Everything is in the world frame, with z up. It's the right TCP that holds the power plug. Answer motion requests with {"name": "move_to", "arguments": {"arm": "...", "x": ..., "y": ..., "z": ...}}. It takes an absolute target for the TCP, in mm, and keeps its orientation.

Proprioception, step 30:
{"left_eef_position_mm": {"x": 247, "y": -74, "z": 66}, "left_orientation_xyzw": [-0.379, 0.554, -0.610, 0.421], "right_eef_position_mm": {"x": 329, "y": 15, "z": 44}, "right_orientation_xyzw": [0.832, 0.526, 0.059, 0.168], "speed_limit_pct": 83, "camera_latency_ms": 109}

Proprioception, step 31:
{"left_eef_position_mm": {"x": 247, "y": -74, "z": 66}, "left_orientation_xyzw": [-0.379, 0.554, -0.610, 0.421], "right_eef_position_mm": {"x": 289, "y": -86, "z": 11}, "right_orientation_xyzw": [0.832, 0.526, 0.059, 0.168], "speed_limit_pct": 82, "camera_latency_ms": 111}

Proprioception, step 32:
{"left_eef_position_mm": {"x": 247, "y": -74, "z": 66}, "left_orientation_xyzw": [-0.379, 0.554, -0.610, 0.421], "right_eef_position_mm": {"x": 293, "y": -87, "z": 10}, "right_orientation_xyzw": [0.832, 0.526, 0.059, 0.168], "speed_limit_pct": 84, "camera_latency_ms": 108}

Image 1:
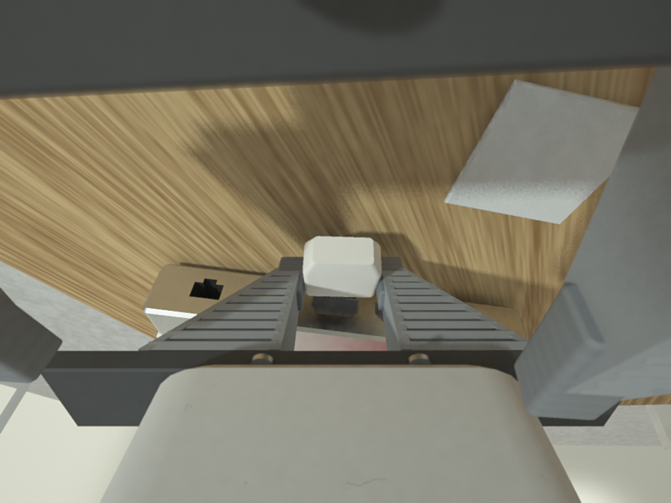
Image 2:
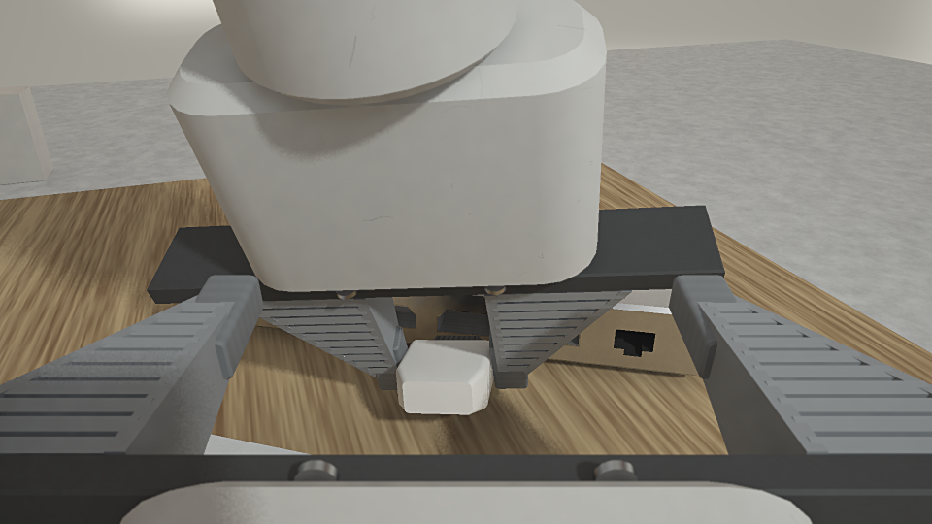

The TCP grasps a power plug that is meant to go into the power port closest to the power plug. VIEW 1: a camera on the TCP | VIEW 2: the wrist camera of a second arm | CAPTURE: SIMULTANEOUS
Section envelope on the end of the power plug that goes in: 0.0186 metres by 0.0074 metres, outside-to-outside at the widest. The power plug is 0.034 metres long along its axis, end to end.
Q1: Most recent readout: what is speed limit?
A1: 84%

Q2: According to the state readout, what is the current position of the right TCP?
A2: {"x": 293, "y": -87, "z": 10}
